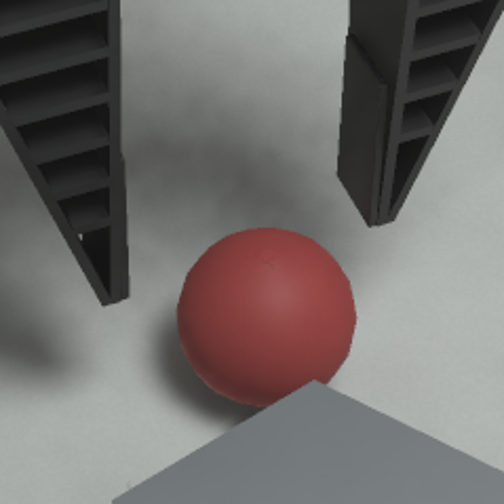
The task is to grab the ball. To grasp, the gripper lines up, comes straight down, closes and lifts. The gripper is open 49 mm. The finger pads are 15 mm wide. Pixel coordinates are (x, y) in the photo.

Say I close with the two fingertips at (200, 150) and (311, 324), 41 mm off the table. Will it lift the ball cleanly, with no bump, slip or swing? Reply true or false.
false
